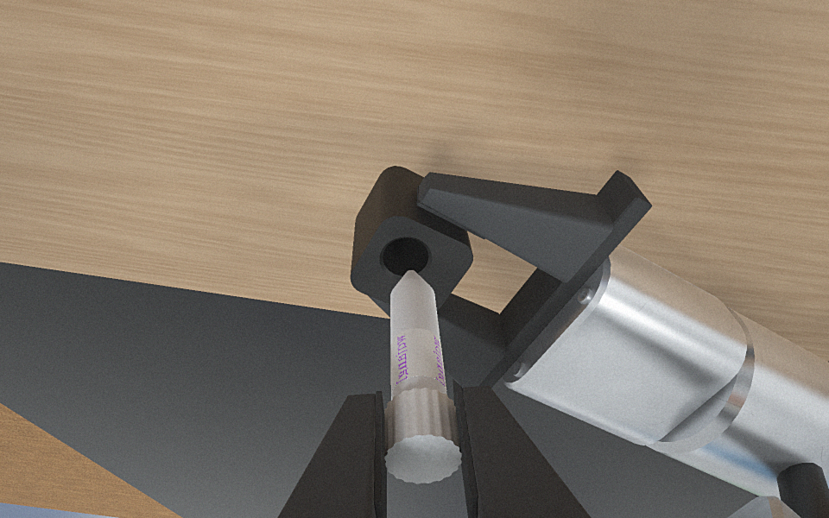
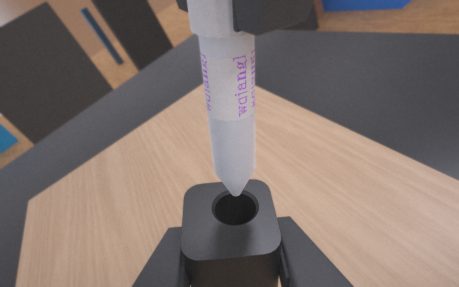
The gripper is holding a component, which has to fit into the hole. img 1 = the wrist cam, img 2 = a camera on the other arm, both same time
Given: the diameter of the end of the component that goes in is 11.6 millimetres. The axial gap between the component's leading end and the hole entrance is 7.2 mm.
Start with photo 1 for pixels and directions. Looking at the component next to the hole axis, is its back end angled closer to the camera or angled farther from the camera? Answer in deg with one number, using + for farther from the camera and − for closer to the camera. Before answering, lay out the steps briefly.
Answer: If it were straight, the component would be seen about 36° from end-on
It's seen about 35° from end-on
Its back end leans 36 - 35 = 1° closer to the camera, so its leading end points farther from the camera
Answer: -1
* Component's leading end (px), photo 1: (411, 274)
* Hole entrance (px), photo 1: (405, 259)
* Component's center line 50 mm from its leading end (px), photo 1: (420, 419)
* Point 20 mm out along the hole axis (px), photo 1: (408, 303)
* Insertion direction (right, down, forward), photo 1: [-0.04, -0.56, 0.83]
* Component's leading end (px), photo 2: (236, 192)
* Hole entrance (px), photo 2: (235, 206)
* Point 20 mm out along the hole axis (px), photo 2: (231, 157)
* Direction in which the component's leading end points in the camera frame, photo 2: [0.06, 0.80, 0.60]
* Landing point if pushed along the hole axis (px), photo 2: (237, 208)
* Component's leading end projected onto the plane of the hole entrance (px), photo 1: (410, 259)
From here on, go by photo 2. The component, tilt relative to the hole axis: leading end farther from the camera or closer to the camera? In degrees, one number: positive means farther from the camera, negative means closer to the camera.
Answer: 0
